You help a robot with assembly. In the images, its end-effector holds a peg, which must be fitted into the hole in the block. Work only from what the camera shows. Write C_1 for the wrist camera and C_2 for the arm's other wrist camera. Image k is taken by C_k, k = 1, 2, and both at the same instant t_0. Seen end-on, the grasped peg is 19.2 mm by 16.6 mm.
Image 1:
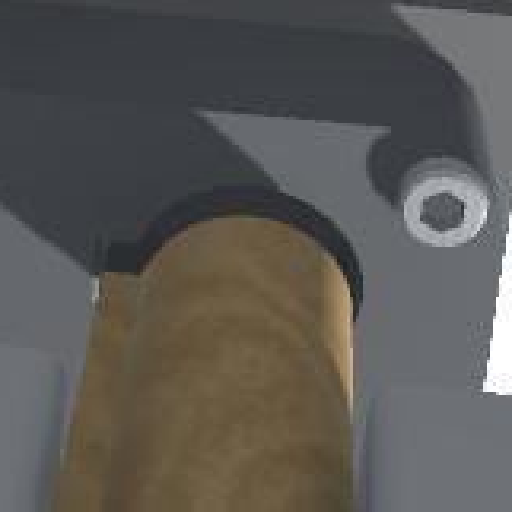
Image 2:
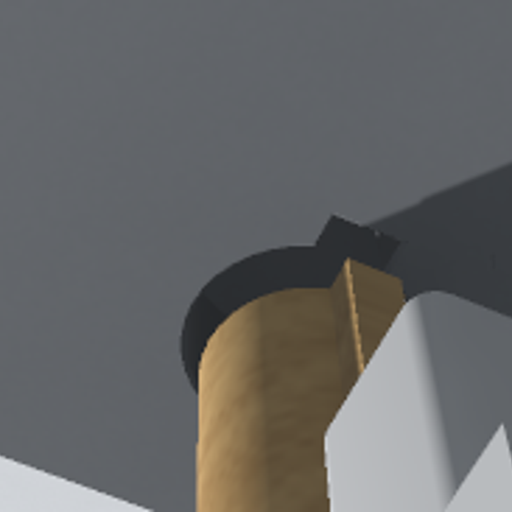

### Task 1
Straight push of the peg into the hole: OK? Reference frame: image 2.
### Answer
Yes. It's lined up and straight, so guide it straight in.
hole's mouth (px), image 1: [245, 286]
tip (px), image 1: [244, 309]
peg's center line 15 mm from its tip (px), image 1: [231, 454]
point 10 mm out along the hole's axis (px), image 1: [238, 375]
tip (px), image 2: [308, 378]
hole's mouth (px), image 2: [300, 345]
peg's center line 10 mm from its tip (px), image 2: [317, 485]
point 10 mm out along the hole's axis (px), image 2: [308, 446]
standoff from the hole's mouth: 3.3 mm
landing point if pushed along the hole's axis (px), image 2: [305, 348]
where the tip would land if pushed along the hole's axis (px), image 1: [246, 281]
